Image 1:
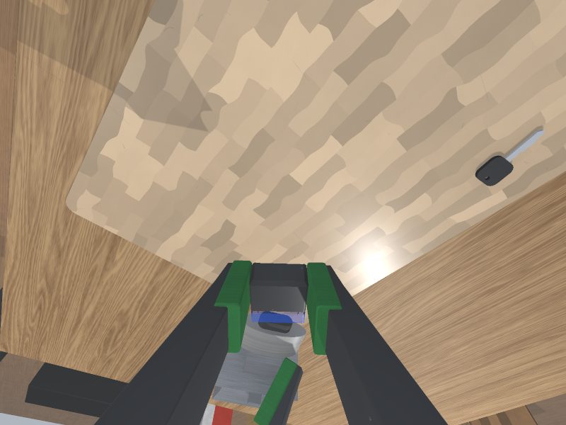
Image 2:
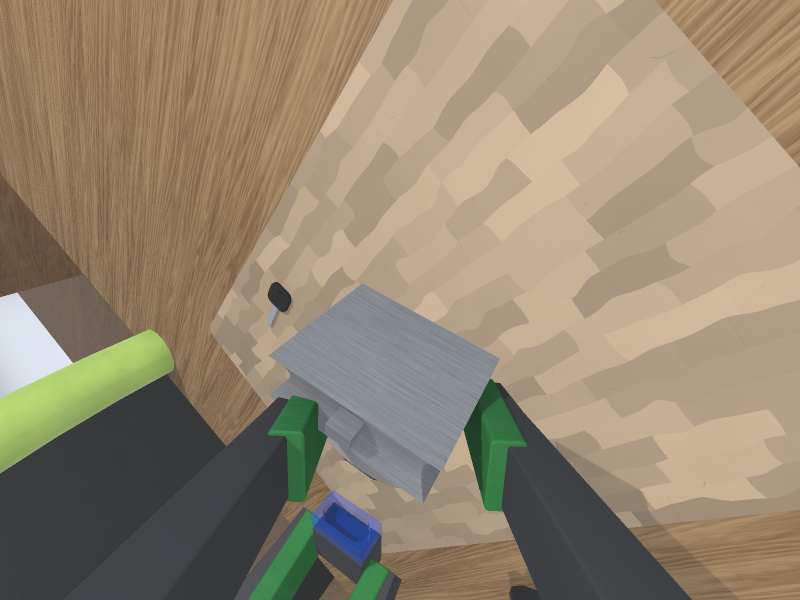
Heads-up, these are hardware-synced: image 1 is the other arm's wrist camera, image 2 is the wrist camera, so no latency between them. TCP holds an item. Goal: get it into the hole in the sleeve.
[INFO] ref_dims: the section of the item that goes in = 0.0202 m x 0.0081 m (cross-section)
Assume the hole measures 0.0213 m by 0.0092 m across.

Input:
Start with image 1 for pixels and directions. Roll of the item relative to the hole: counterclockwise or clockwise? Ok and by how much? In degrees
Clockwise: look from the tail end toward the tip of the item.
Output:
3° counterclockwise

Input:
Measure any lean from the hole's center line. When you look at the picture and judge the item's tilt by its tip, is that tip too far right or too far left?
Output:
The tip is too far right.

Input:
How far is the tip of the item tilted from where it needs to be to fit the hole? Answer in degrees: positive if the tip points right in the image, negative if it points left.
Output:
+13°

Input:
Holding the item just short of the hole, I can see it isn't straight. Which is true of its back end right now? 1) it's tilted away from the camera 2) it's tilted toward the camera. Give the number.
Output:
2

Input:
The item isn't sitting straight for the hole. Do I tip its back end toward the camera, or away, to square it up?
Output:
Away

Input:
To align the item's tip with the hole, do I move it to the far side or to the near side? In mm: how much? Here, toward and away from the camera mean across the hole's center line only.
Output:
11.5 mm to the near side

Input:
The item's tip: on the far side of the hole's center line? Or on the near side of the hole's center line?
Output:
far side

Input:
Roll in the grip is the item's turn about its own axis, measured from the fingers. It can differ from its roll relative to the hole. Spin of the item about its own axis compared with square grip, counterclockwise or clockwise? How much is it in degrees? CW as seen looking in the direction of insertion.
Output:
29° clockwise
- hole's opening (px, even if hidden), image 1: (278,310)
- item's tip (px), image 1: (276,318)
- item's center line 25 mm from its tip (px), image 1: (267,342)
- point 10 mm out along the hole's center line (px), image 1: (277,322)
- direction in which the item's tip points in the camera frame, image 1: [0.25, -0.83, -0.50]
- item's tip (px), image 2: (363,461)
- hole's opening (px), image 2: (346,519)
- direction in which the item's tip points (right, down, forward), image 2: [-0.20, 0.75, 0.63]
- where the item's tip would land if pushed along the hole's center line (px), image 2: (364,497)
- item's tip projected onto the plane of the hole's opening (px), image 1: (277,292)

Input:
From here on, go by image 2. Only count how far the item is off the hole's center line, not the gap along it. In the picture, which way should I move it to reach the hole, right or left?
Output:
left
